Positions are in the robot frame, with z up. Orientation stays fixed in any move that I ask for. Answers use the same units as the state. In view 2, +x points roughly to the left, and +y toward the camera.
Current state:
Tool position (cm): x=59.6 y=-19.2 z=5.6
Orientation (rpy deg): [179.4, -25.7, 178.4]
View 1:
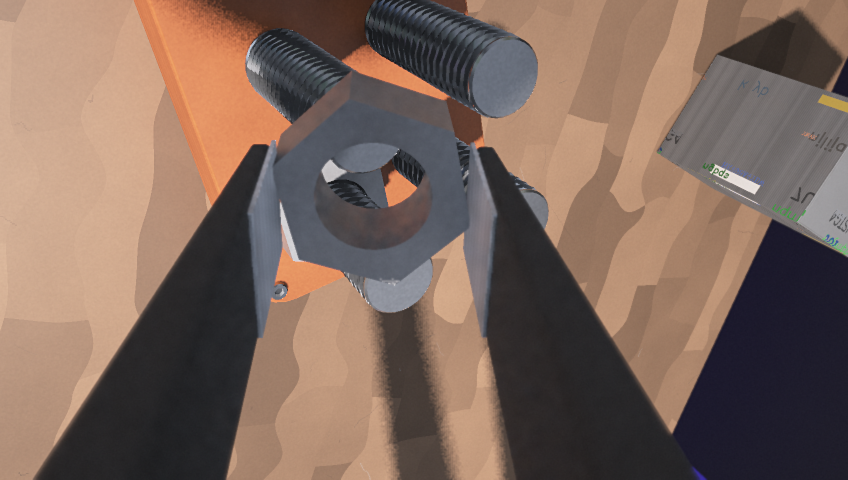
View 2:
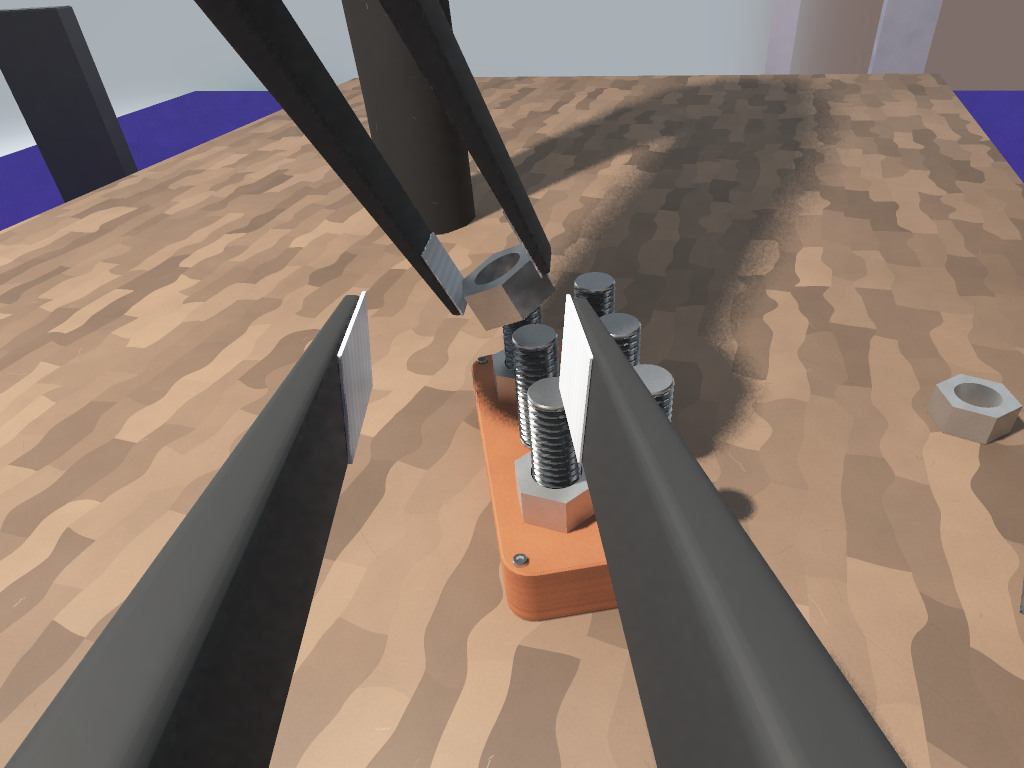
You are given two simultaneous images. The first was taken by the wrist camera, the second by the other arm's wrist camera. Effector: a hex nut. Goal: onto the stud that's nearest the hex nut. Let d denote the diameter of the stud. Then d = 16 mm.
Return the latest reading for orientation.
[179.4, -25.7, 178.4]
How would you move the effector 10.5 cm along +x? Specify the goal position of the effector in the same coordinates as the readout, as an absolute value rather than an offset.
x=70.1 y=-19.2 z=5.6
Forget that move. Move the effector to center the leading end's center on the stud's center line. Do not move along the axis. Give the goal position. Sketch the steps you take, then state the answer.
Now at x=59.6 y=-19.2 z=5.6
Move by x=-0.5 y=0.1 z=0.0
x: 59.6 - 0.5 = 59.1
y: -19.2 + 0.1 = -19.1
z: 5.6 + 0.0 = 5.6
Final answer: x=59.1 y=-19.1 z=5.6
